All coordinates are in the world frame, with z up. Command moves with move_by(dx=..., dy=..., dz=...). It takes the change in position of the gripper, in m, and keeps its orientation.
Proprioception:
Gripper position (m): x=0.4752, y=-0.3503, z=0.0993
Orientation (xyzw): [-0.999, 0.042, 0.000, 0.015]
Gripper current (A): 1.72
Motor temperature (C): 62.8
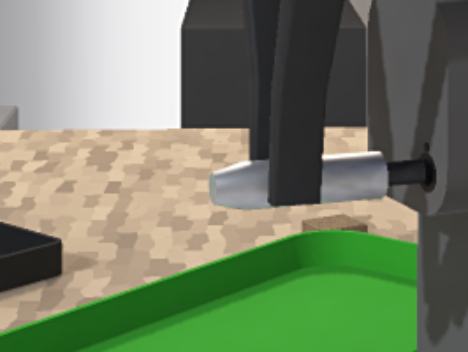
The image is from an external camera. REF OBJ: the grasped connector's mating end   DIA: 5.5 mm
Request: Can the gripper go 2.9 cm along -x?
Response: move_by(dx=-0.0290, dy=0.0000, dz=0.0000)
